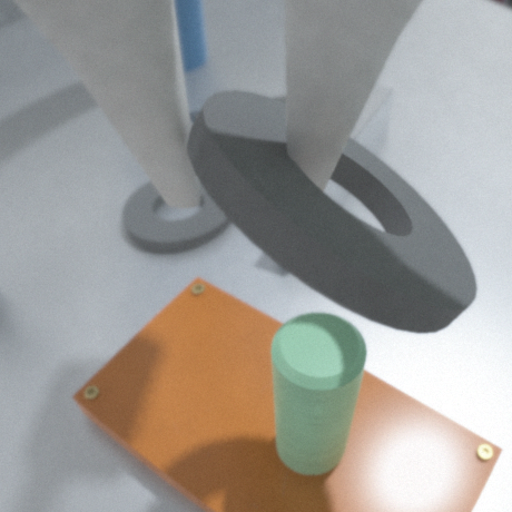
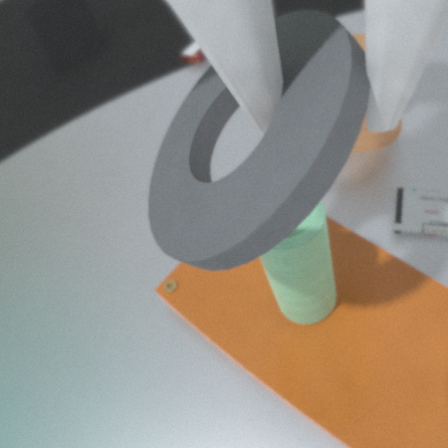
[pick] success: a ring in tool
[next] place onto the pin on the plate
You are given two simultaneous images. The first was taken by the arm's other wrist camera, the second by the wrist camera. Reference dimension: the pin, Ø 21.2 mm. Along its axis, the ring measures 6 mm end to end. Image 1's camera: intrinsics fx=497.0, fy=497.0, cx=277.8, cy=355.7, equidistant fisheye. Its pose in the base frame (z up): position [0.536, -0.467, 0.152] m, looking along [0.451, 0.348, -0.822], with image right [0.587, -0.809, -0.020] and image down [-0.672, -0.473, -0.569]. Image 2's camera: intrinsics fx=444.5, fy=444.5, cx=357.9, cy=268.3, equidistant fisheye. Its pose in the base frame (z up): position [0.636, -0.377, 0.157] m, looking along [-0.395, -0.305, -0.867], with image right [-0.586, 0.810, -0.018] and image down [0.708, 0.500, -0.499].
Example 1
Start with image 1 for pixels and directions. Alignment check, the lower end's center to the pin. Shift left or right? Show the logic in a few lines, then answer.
Lower end at (333, 209), pin at (319, 343)
Gap along the axis ≈ 32.3 mm
Pushed straight on, it lands at (324, 323)
Its miss has a component of 3.0 px right
Scale that way ≈ 4.56 px/mm
Offset = 3.0 / 4.56 = 0.7 mm
So: left
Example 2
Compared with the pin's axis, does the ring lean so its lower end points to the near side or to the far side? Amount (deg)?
14 degrees to the near side
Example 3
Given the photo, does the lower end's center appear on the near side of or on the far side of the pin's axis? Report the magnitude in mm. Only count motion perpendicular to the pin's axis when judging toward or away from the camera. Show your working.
Image 1: lower end at (333, 209), pin at (319, 343)
Image 2: lower end at (252, 137), pin at (284, 211)
Let g be the gap along the axis, d the offset away from image 1's camera, and s the offset to the right in image 1
s ≈ 0.7 mm
In image 1 it looks 23.6 mm out along the axis: 0.59 g + 0.81 d = 23.6
In image 2 it looks 16.4 mm out along the axis: 0.62 g - 0.72 d + 0.31 s = 16.4
Solving: g = 32.5 mm, d = 5.5 mm
So: 5.5 mm to the far side
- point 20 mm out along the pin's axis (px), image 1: (324, 279)
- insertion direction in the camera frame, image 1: [0.02, 0.57, 0.82]
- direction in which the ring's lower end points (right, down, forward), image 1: [-0.52, 0.60, 0.61]
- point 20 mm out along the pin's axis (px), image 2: (271, 159)
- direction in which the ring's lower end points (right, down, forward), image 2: [0.55, 0.29, 0.79]
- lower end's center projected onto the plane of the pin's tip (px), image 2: (277, 228)
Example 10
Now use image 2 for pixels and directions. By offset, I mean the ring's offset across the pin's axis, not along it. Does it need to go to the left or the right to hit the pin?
right
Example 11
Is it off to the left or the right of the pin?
left
